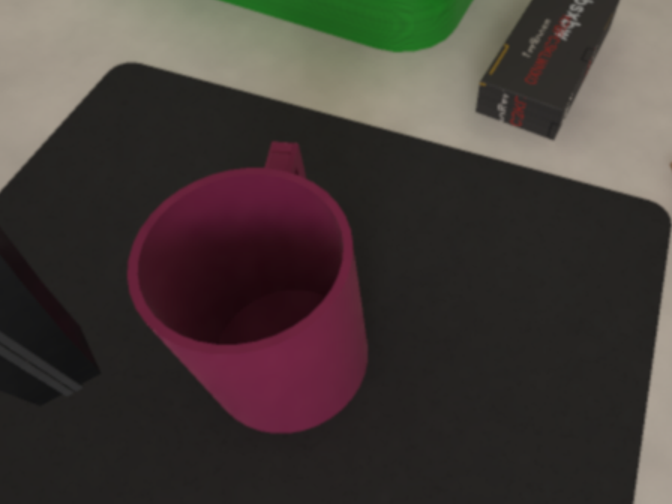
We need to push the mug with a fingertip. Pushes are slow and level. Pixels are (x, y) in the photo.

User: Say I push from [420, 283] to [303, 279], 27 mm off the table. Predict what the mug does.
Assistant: It slides, and turns counterclockwise by about 20° (seen from above).
